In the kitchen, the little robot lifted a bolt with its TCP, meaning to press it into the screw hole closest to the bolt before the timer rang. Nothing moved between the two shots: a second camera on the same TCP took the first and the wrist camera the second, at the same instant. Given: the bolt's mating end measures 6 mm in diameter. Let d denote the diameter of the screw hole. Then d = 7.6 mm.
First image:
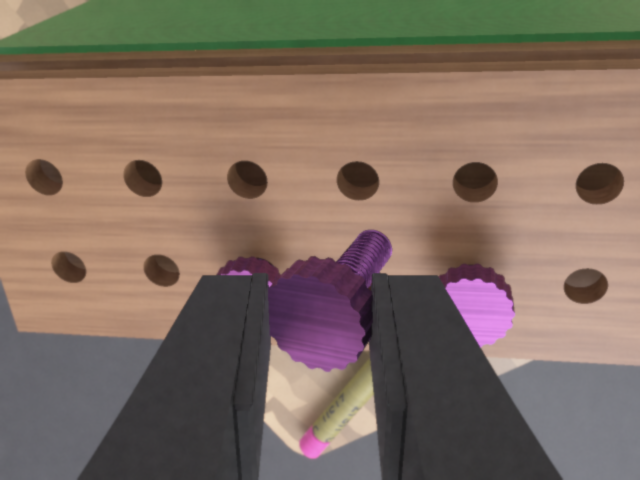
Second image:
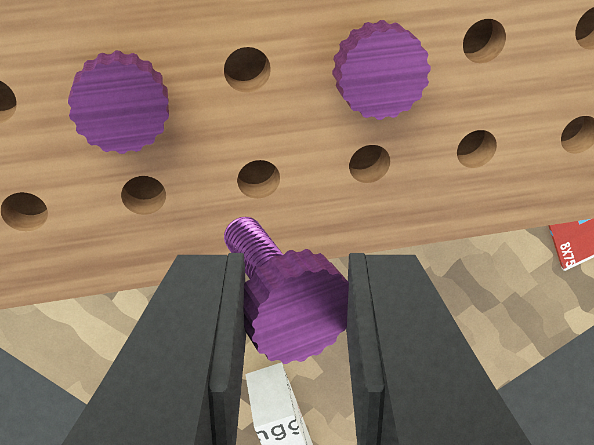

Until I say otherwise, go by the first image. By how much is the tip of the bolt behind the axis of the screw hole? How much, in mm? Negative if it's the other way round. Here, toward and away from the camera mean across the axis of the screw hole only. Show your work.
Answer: The first image: leading end at (374, 246), screw hole at (357, 181)
The second image: leading end at (241, 232), screw hole at (258, 179)
Let g be the gap along the axis, d the offset away from the first image's camera, and s the offset to the right in the first image
s ≈ 5.3 mm
In the first image it looks 8.6 mm out along the axis: 0.43 g + 0.9 d - 0.04 s = 8.6
In the second image it looks 7.0 mm out along the axis: 0.47 g - 0.81 d - 0.35 s = 7.0
Solving: g = 19.6 mm, d = 0.4 mm
Final answer: 0.4
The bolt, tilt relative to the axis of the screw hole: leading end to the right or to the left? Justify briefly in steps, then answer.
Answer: Leading end at (374, 246)
20 mm back along its center line: (319, 315)
If it were straight, that would be at (358, 323)
The difference has a component of 39.6 px to the left
At about 7.83 px/mm, that's 39.6 / 7.83 = 5.1 mm
Its tail end leans asin(5.1 / 20) = 15° that way, so its leading end points to the right
Final answer: right
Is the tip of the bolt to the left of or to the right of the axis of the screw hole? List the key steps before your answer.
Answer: Leading end at (374, 246), screw hole at (357, 181)
Gap along the axis ≈ 19.7 mm
Pushed straight in, it lands at (386, 190)
Its miss has a component of 30.2 px to the right
Scale that way ≈ 5.72 px/mm
Offset = 30.2 / 5.72 = 5.3 mm
Final answer: right
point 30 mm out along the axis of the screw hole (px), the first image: (330, 270)
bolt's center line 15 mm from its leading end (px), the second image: (281, 286)
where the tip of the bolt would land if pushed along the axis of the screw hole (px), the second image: (229, 174)
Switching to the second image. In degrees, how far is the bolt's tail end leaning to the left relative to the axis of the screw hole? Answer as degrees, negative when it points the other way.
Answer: -14
